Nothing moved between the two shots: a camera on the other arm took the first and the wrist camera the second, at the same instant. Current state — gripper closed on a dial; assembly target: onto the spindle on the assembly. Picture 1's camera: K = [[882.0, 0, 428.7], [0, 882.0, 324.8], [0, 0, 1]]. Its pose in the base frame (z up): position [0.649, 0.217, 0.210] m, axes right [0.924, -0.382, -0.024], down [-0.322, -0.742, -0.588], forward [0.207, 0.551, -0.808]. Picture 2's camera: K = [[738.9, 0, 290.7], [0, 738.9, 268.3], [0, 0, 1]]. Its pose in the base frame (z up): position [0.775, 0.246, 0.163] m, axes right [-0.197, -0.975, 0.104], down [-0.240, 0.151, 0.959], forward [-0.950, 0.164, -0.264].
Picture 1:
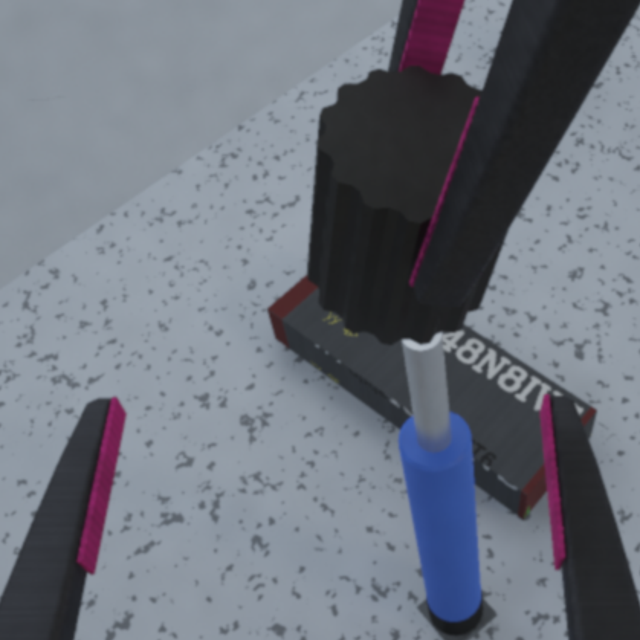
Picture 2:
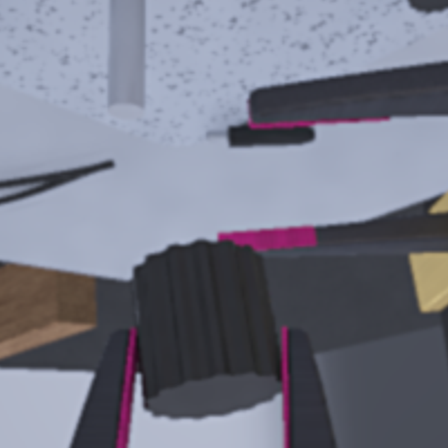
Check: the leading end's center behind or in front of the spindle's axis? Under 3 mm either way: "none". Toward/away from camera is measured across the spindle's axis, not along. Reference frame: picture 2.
none

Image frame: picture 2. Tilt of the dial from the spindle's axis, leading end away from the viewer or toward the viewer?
Away

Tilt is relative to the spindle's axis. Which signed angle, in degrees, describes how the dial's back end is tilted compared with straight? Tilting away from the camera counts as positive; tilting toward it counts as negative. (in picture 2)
-13°

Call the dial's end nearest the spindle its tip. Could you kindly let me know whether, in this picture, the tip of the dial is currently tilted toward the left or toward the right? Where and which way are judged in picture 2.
The tip is tilted toward the left.

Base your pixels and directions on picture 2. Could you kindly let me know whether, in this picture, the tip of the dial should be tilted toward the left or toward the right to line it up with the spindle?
The tip should be tilted toward the right.

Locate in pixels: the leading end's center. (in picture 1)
(397, 269)

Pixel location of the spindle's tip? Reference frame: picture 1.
(421, 334)

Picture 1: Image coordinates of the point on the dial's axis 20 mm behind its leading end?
(425, 144)

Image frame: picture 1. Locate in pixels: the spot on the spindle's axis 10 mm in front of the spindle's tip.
(415, 288)

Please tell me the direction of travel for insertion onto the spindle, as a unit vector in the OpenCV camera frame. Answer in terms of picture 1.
[0.07, 0.63, 0.77]

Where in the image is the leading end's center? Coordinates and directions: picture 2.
(197, 271)

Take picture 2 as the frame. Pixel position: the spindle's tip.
(126, 111)

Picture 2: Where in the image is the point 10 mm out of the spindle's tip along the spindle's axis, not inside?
(125, 170)

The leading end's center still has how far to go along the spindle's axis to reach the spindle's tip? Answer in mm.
26.0 mm

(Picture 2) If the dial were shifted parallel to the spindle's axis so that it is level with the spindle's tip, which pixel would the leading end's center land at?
(196, 116)

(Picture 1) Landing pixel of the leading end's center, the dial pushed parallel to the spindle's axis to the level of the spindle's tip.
(416, 397)

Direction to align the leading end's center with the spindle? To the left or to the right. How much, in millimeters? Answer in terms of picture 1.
Right, 1.9 mm
